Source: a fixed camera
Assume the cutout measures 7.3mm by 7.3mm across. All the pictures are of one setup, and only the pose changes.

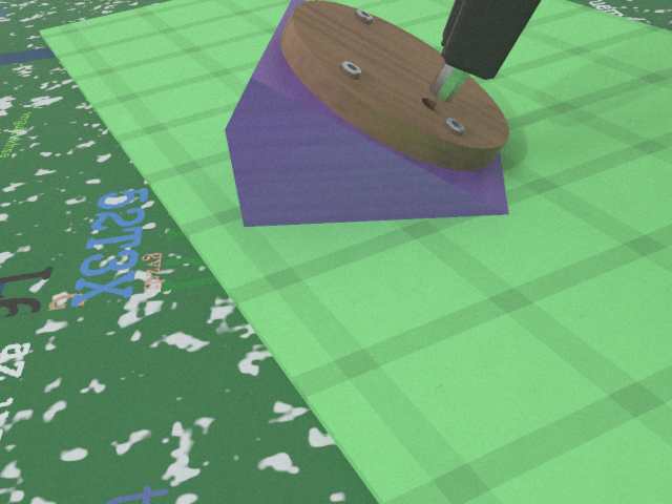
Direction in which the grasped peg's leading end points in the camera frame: [-0.47, 0.72, 0.51]
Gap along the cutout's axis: 4 mm

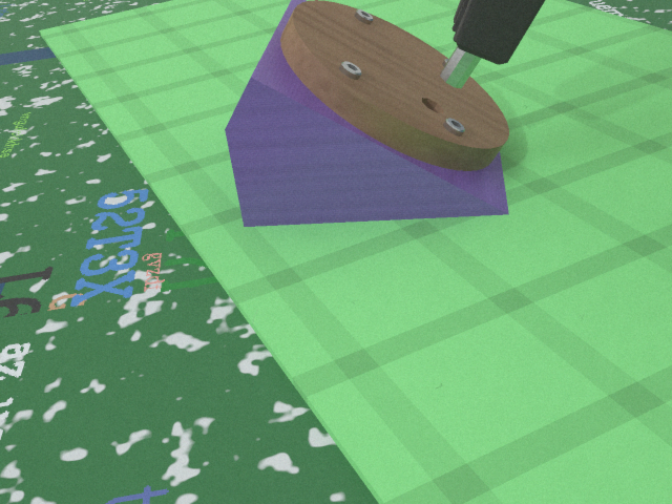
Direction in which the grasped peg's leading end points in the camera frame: [-0.47, 0.71, 0.53]
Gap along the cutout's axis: 9 mm
